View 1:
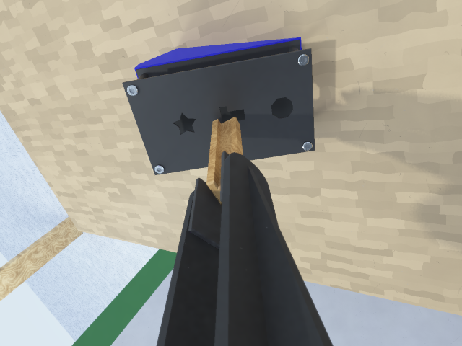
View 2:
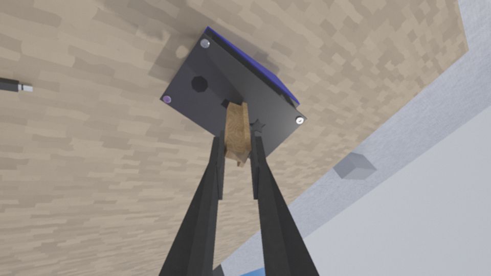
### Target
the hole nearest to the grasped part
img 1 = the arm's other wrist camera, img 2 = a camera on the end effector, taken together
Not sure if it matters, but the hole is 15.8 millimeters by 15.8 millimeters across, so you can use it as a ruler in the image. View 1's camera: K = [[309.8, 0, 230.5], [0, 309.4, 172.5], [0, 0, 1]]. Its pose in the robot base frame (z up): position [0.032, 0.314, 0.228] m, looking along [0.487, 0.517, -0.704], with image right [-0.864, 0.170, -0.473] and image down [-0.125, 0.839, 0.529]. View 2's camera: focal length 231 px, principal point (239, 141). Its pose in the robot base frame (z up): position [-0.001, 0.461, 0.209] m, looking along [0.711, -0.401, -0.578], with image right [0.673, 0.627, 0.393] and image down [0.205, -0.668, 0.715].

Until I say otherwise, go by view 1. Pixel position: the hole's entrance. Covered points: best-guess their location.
(233, 116)

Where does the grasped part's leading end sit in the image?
(227, 125)

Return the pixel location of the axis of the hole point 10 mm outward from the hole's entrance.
(233, 122)

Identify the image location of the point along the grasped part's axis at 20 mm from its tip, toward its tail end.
(227, 137)

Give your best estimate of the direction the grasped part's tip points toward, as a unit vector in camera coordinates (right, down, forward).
[-0.01, -0.52, 0.85]

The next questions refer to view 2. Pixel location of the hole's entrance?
(229, 106)

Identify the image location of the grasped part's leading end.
(236, 107)

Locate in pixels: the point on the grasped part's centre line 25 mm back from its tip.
(236, 119)

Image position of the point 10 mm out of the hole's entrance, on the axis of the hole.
(229, 110)

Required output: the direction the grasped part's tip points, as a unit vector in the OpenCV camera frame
[-0.01, -0.52, 0.85]

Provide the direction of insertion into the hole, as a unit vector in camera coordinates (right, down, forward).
[-0.01, -0.52, 0.85]

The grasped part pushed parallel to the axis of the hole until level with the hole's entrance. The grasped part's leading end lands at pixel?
(236, 106)

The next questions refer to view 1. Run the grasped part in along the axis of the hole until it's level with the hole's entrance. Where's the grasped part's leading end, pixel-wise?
(227, 123)

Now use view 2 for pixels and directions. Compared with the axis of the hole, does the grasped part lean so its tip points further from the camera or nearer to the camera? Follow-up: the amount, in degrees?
0°

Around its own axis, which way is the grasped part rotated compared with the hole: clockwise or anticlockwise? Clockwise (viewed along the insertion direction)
Anticlockwise

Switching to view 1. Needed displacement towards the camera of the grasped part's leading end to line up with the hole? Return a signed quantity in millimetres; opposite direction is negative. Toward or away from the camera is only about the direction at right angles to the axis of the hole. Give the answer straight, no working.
4.6

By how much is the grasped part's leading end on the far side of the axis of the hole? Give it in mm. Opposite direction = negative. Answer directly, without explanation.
4.6
